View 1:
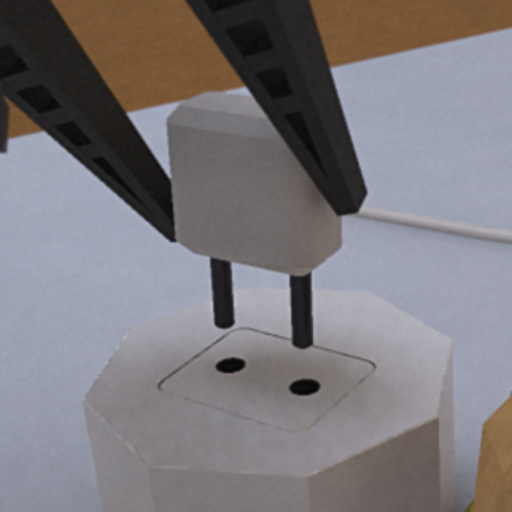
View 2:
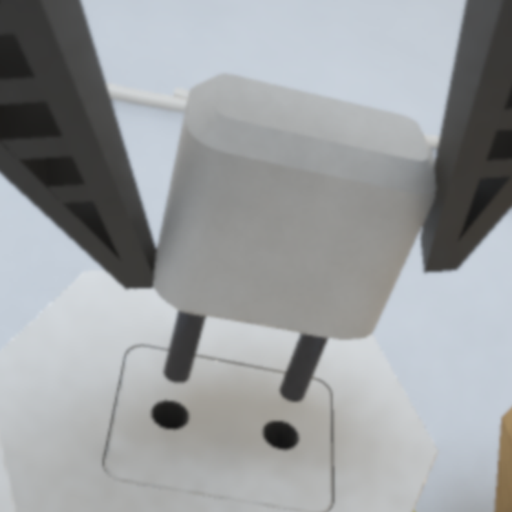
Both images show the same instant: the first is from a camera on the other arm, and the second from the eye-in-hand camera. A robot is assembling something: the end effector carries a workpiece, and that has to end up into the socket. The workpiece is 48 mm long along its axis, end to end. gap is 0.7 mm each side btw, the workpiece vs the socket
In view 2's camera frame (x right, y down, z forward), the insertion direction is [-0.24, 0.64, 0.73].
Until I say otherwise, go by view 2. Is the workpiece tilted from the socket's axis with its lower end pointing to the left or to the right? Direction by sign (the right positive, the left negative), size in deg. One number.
-1
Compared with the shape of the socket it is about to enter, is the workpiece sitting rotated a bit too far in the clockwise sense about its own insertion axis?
No
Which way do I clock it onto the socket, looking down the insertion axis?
Clockwise
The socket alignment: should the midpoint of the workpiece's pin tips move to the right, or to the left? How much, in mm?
right, 0.7 mm
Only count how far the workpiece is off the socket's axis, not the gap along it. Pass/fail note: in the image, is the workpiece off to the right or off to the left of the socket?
Off to the left
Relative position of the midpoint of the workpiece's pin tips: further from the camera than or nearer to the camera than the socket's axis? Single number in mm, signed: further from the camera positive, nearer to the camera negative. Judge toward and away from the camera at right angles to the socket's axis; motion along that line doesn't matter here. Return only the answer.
0.7
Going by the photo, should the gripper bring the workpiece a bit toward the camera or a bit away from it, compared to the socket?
A bit toward the camera, 0.7 mm.
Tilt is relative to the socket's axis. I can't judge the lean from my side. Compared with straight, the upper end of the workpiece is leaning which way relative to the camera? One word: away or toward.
away
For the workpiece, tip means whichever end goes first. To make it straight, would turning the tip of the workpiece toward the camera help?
No
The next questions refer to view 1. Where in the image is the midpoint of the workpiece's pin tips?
(263, 335)
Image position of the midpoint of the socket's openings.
(266, 376)
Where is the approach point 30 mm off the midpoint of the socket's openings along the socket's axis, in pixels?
(253, 244)
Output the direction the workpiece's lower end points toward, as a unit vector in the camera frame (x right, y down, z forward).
[0.03, 0.90, 0.43]
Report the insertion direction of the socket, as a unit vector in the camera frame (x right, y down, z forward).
[0.07, 0.89, 0.45]
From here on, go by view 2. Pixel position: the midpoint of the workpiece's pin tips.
(234, 385)
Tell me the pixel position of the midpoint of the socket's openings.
(226, 425)
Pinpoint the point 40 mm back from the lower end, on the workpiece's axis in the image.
(304, 172)
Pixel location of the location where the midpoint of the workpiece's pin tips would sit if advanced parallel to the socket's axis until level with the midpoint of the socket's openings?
(223, 421)
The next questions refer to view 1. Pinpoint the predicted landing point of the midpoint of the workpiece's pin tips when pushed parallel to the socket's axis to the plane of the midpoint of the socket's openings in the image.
(267, 373)
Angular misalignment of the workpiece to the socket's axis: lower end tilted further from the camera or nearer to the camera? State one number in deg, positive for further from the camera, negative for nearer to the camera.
-2
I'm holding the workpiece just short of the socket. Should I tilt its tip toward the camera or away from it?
Away from the camera.
